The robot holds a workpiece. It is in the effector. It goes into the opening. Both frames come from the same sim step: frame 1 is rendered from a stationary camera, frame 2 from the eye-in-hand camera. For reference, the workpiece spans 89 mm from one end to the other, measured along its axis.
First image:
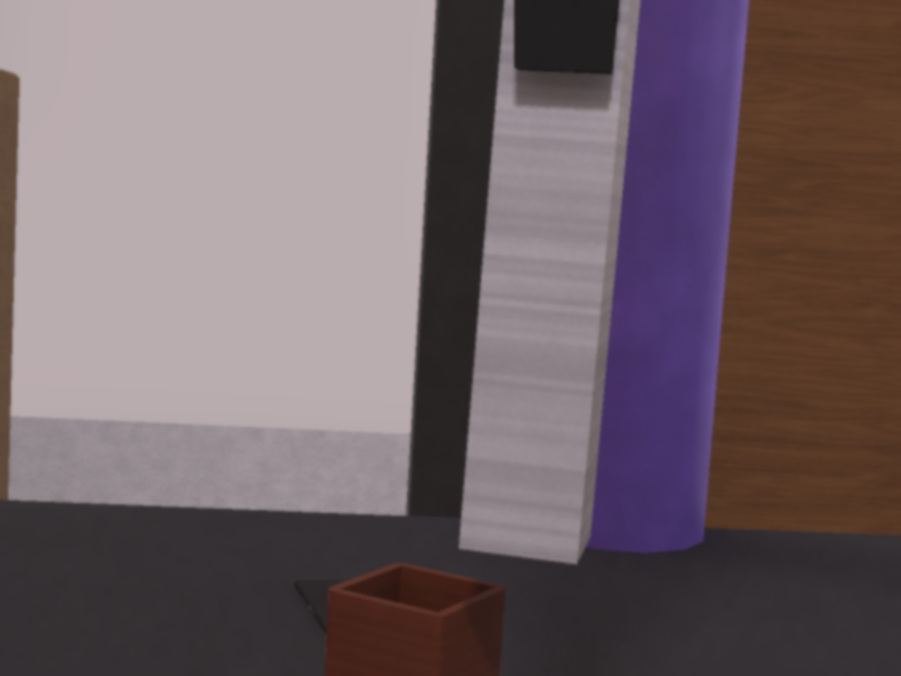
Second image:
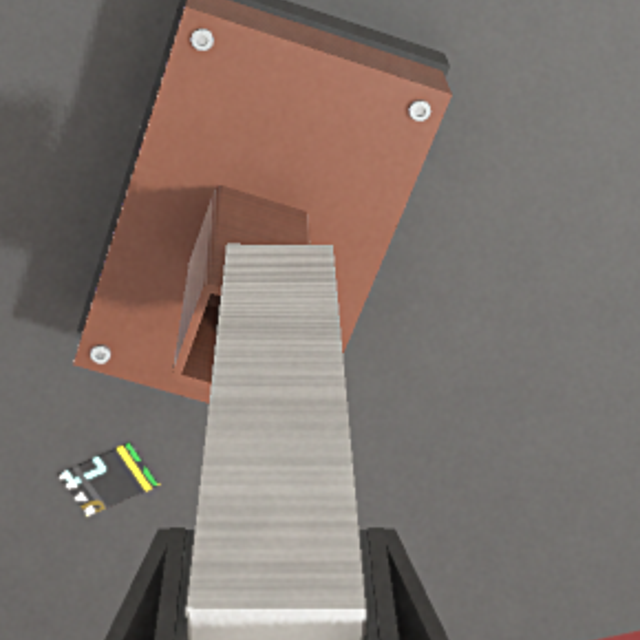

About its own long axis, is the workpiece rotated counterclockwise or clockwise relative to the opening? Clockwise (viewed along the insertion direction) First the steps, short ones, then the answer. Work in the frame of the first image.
Across its tip, its midline runs from (470,537) to (583,552)
Matched to the opening, that would run from (476,533) to (578,556)
So it's rolled about 19° counterclockwise
Answer: Counterclockwise
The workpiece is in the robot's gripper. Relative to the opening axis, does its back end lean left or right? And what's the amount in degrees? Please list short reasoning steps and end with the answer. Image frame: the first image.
Tip at (526,544)
50 mm back along its center line: (554,231)
If it were straight, that would be at (547,231)
The difference has a component of 6.4 px right
At about 6.43 px/mm, that's 6.4 / 6.43 = 1.0 mm
Its back end leans asin(1.0 / 50) = 1° that way, so its tip points left
Answer: Right, 1°
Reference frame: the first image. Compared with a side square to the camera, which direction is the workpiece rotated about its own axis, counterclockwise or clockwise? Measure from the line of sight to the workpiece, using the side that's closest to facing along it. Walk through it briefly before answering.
Across its tip, its midline runs from (470,537) to (583,552)
Square to the camera, that would run from (469,539) to (584,550)
So it's rolled about 8° clockwise
Answer: Clockwise
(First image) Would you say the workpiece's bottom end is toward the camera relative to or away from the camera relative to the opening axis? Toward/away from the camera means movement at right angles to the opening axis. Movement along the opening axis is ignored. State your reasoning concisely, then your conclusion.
The first image: tip at (526,544), opening at (418,587)
The second image: tip at (279,290), opening at (243,348)
Let g be the gap along the axis, d the offset away from the first image's camera, and s the offset to the right in the first image
s ≈ 17.1 mm
In the first image it looks 7.8 mm out along the axis: 0.96 g + 0.28 d - 0.01 s = 7.8
In the second image it looks 6.0 mm across the axis (right is positive): -0.97 d - 0.23 s = 6.0
Solving: g = 11.3 mm, d = -10.2 mm
Answer: Toward
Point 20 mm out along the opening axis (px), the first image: (425,470)
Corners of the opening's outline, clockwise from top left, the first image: (339,589), (401,565), (495,586), (437,612)
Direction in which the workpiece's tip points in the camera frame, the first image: [-0.08, 0.99, 0.11]
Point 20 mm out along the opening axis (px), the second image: (240,408)
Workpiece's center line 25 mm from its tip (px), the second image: (279,364)
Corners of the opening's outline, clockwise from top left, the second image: (210,292), (306,321), (274,401), (181,374)
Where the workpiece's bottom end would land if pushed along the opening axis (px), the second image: (279,261)
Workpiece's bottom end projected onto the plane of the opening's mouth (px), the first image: (521,612)
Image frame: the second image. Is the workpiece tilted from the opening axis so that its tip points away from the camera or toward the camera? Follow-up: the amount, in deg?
Away, 1°
